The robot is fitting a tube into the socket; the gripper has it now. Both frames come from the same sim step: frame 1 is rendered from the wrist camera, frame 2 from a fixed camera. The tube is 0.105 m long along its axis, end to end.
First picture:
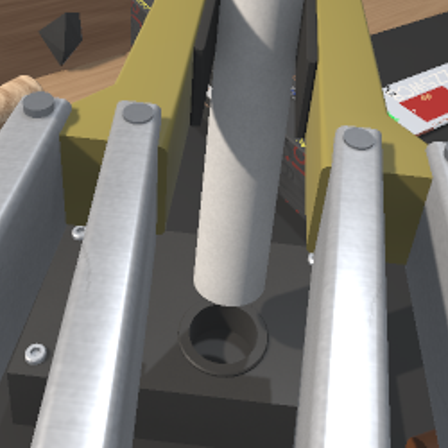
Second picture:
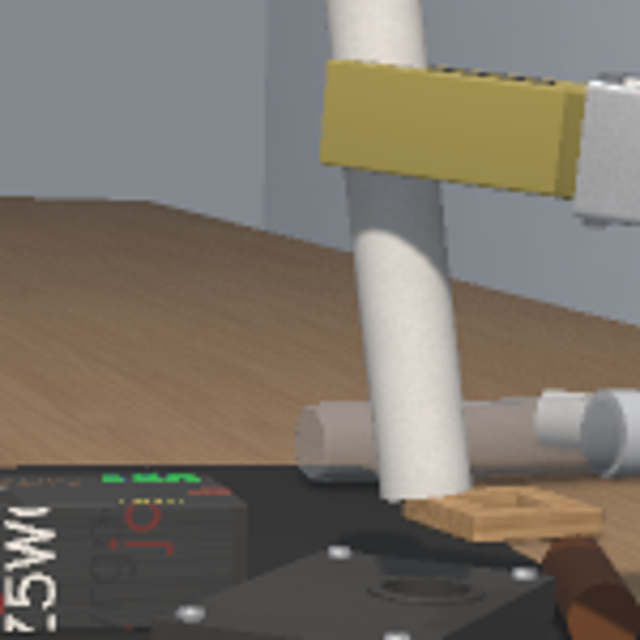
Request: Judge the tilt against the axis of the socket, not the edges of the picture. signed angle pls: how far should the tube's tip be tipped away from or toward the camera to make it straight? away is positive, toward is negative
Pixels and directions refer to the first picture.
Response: +10°

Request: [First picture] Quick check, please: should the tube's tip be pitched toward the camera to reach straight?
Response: No

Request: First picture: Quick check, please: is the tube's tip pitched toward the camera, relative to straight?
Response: Yes
